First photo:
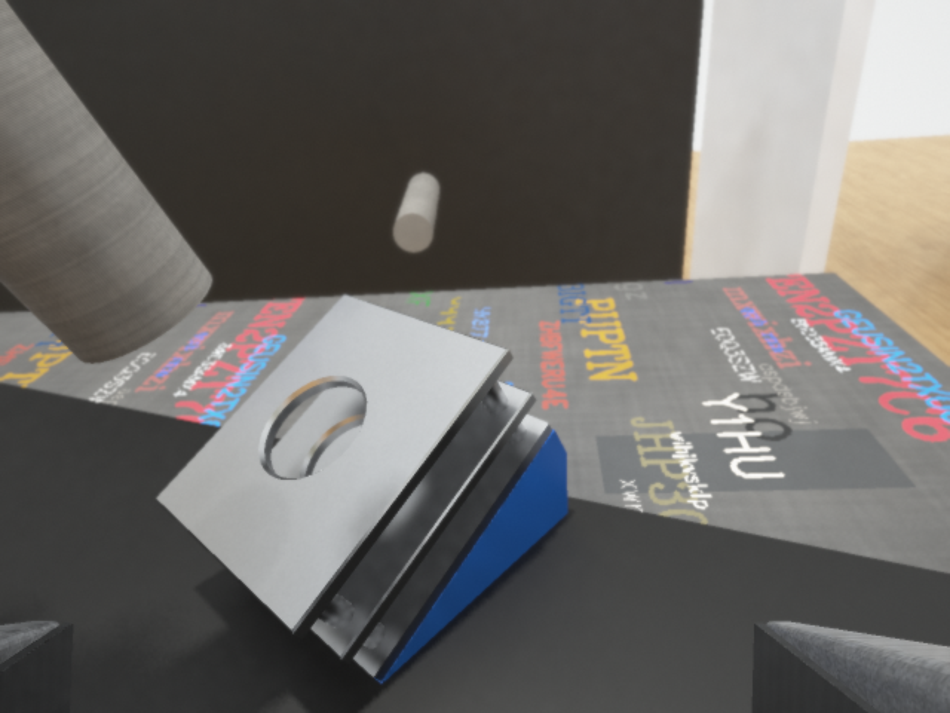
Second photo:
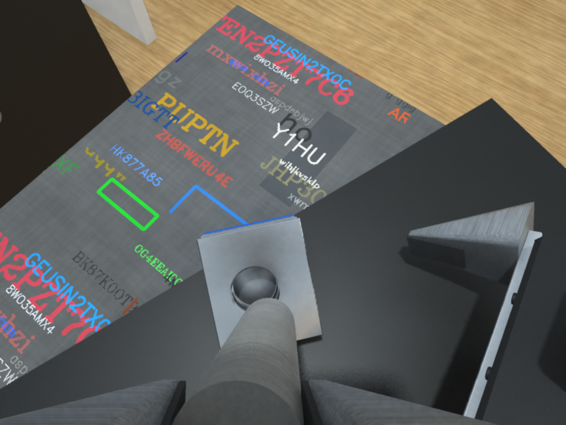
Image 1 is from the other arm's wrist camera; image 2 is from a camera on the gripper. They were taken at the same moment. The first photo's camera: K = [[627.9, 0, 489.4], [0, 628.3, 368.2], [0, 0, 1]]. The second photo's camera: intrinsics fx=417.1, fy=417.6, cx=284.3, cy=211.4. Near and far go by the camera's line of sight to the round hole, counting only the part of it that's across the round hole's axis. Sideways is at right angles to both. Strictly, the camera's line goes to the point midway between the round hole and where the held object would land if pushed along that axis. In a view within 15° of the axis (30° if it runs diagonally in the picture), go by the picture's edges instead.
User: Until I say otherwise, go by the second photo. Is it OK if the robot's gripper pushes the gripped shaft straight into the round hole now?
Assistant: No. Tilt the gripped shaft's tail end 5° to the right and 6° toward the bottom of the picture, pivoting on its tip. Move the gripped shaft 5 mm to the left and 5 mm toward the top of the picture. Then guide it straight in.
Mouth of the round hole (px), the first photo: (312, 424)
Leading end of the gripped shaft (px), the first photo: (145, 313)
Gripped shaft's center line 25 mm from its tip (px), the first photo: (10, 157)
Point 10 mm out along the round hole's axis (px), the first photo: (282, 396)
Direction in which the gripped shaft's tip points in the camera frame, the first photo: [0.33, 0.72, 0.61]
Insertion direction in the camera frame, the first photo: [0.36, 0.61, 0.71]
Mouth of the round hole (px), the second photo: (255, 290)
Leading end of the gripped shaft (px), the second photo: (268, 325)
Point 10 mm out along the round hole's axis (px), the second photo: (255, 295)
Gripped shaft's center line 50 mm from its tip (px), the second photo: (259, 358)
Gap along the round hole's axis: 41 mm
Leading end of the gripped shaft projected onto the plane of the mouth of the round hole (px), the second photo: (264, 300)
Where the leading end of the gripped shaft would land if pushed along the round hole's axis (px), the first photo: (302, 454)

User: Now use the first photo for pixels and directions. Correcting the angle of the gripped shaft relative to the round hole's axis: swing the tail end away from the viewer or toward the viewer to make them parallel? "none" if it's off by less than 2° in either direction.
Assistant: Toward

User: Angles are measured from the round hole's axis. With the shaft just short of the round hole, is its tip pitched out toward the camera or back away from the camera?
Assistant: Out toward the camera
